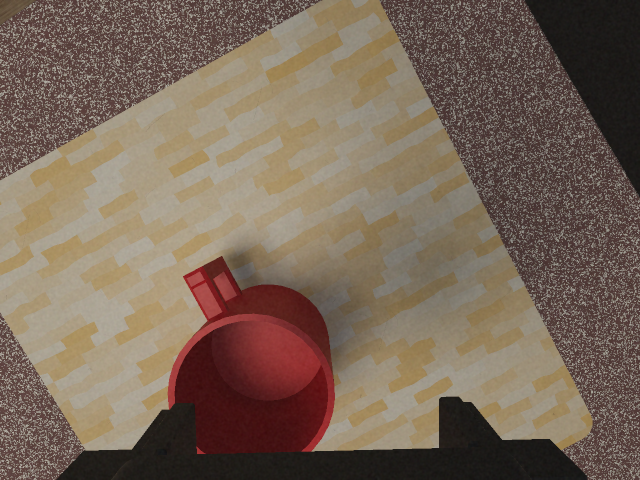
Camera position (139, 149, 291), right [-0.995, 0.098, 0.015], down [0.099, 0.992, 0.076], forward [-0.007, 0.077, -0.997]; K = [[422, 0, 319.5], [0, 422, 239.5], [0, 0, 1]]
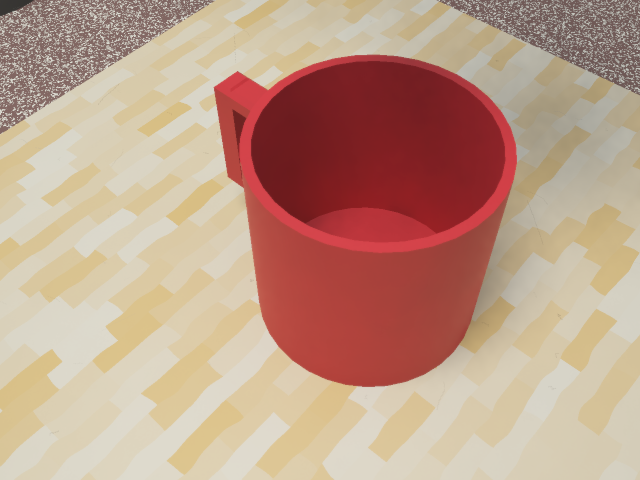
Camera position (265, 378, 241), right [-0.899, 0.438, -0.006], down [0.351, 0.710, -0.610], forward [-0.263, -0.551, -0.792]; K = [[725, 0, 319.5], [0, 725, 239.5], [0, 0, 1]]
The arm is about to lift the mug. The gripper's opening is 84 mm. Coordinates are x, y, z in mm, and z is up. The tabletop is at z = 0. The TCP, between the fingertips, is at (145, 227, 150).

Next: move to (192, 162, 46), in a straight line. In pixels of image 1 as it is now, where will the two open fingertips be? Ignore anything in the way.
(151, 241) and (296, 238)

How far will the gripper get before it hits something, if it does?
All the way

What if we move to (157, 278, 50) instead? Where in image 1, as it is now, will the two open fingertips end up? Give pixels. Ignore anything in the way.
(232, 429) and (374, 426)

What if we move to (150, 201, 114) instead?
(201, 334) and (397, 330)

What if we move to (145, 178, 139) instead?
(188, 291) and (419, 286)
